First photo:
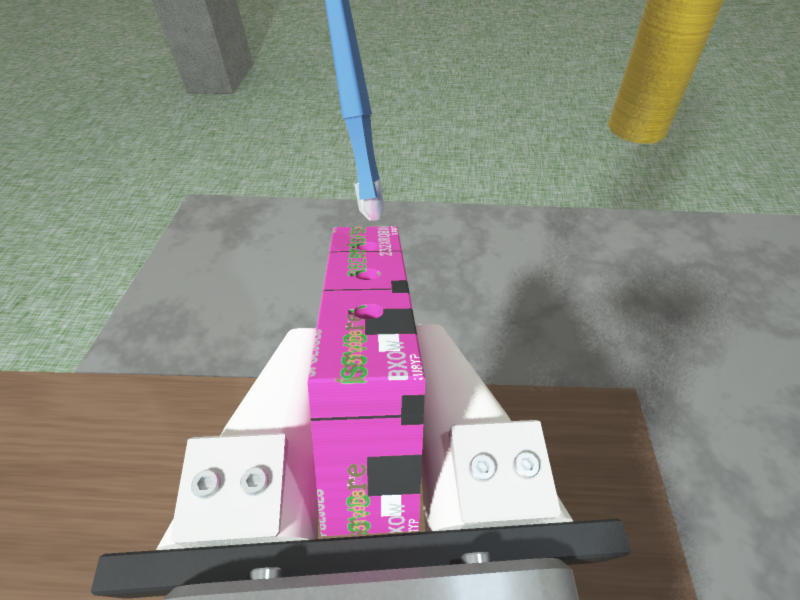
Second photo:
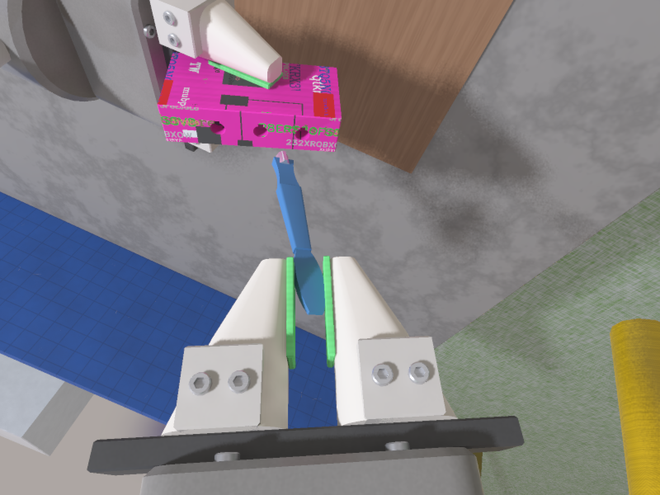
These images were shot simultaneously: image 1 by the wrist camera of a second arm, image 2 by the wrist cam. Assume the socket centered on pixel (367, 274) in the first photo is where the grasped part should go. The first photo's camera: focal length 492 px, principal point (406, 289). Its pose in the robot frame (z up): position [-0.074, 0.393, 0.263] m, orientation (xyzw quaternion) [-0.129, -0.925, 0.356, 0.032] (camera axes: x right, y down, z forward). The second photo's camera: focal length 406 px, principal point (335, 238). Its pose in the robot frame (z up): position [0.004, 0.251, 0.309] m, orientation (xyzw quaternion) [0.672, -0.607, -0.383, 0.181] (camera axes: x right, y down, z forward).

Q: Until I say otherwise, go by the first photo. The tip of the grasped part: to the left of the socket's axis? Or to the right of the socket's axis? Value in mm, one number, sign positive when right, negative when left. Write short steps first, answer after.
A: Tip at (376, 219), socket at (367, 274)
Gap along the axis ≈ 9.3 mm
Pushed straight in, it lands at (376, 259)
Its miss has a component of 9.1 px right
Scale that way ≈ 4.61 px/mm
Offset = 9.1 / 4.61 = 2.0 mm
Answer: 2.0

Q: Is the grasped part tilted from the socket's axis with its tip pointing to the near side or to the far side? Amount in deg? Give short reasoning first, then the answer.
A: If it were straight, the grasped part would be seen about 71° from end-on
It's seen about 80° from end-on
Its back end leans 80 - 71 = 9° to the far side, so its tip points to the near side
Answer: near side, 9°

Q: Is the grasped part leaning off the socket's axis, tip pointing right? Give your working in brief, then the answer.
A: Tip at (376, 219)
30 mm back along its center line: (349, 70)
If it were straight, that would be at (374, 67)
The difference has a component of 25.4 px left
At about 5.2 px/mm, that's 25.4 / 5.2 = 4.9 mm
Its back end leans asin(4.9 / 30) = 9° that way, so its tip points right
Answer: yes

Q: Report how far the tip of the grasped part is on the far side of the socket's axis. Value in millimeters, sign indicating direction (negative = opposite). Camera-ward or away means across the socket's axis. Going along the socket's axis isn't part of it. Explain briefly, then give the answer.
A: The first photo: tip at (376, 219), socket at (367, 274)
The second photo: tip at (280, 154), socket at (260, 131)
Let g be the gap along the axis, d the offset away from the first photo's camera, and s the offset to the right in the first photo
s ≈ 2.0 mm
In the first photo it looks 11.8 mm out along the axis: 0.91 g + 0.42 d = 11.8
In the second photo it looks 8.1 mm across the axis (right is positive): 1.0 d + 0.06 s = 8.1
Solving: g = 9.3 mm, d = 8.0 mm
Answer: 8.0

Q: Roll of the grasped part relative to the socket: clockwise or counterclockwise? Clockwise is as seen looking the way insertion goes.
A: clockwise
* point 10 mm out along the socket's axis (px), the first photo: (366, 229)
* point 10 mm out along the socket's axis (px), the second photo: (259, 150)
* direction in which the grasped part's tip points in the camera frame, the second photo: [-0.22, -0.72, 0.66]
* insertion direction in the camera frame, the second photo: [-0.06, -0.82, 0.57]
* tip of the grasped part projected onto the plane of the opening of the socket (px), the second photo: (281, 137)

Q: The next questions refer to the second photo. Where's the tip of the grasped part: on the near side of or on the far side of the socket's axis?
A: far side

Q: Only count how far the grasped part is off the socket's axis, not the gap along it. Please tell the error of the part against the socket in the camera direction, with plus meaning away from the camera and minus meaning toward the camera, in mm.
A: +1.8 mm
